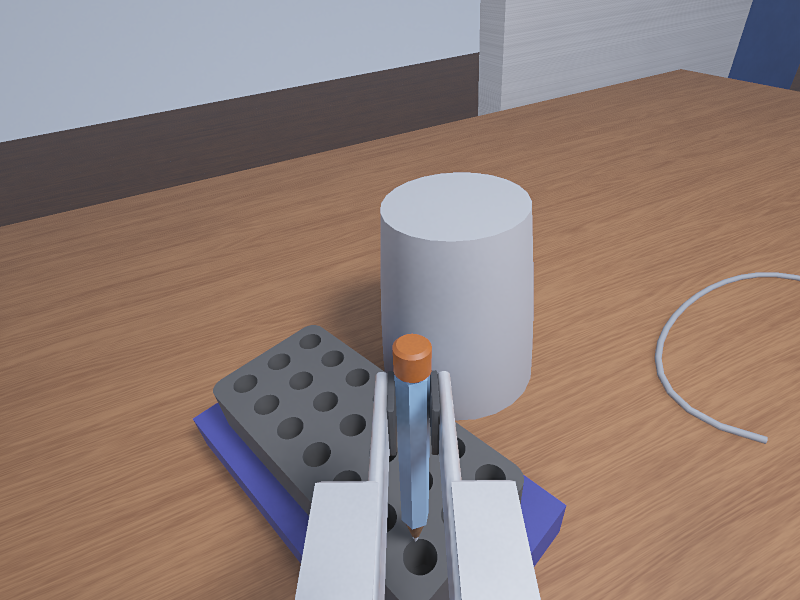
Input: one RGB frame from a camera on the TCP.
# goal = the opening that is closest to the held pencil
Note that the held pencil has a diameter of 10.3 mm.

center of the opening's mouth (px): (420, 556)
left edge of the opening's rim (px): (402, 559)
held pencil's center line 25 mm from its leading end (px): (415, 503)
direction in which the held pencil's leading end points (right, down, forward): [0.03, 0.81, 0.58]
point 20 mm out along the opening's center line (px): (416, 531)
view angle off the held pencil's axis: 27°
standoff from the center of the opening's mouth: 1.3 mm
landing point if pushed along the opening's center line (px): (415, 541)
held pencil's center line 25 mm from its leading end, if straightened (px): (411, 506)
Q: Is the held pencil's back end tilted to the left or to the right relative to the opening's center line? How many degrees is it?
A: 3° right
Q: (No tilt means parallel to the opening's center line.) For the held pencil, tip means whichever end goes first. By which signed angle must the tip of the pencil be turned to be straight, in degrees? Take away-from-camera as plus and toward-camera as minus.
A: +2°
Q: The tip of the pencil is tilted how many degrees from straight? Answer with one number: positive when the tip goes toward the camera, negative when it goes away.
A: +2°
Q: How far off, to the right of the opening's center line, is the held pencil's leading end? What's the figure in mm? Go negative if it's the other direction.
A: -0.8
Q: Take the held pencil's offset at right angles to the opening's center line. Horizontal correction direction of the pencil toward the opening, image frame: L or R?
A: R
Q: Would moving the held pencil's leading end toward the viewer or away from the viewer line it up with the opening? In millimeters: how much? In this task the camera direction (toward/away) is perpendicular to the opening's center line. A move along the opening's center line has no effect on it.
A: 5.7 mm toward
